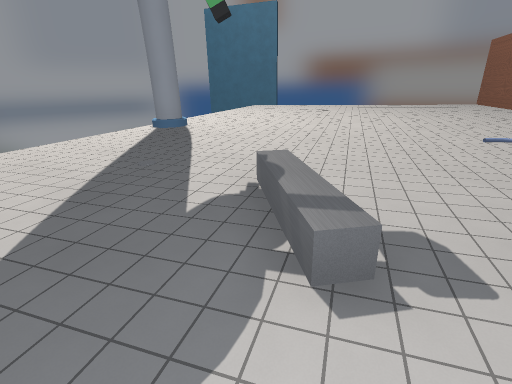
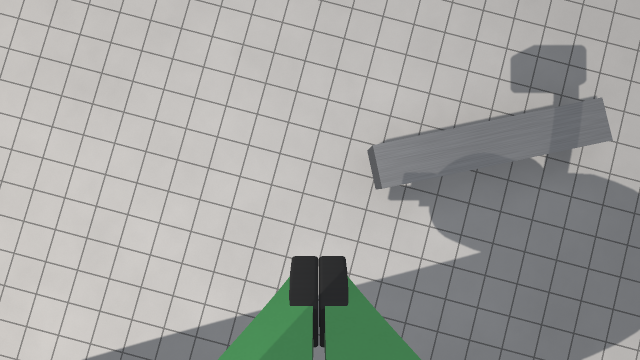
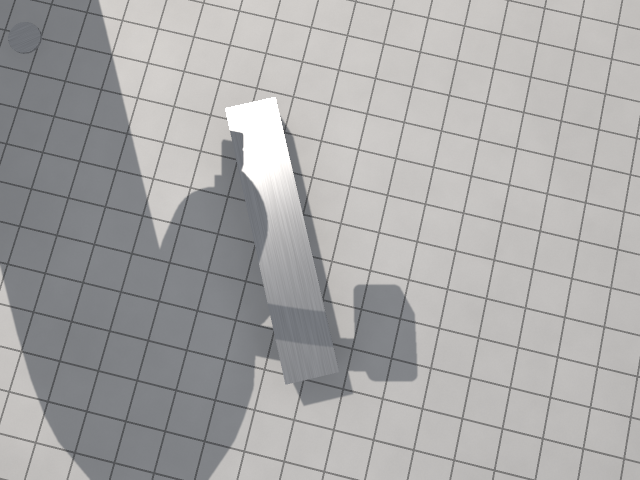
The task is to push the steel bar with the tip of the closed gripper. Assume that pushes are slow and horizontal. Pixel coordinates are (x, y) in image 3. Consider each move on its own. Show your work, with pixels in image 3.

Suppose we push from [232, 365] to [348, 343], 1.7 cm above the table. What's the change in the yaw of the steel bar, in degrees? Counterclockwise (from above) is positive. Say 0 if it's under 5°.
Center of mass: [282, 238]
Looking along the push, its line passes 7.2 cm right of the center of mass.
Pushing on the right turns it counterclockwise.
Answer: 26

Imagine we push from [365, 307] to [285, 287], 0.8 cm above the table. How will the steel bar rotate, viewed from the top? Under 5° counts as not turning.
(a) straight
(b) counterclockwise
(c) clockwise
Center of mass: [282, 238]
Looking along the push, its line passes 3.0 cm left of the center of mass.
Pushing on the left turns it clockwise.
Answer: c

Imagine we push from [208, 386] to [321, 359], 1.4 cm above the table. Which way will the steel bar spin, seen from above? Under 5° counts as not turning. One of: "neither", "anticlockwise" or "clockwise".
Center of mass: [282, 238]
Looking along the push, its line passes 8.0 cm right of the center of mass.
Pushing on the right turns it counterclockwise.
Answer: anticlockwise
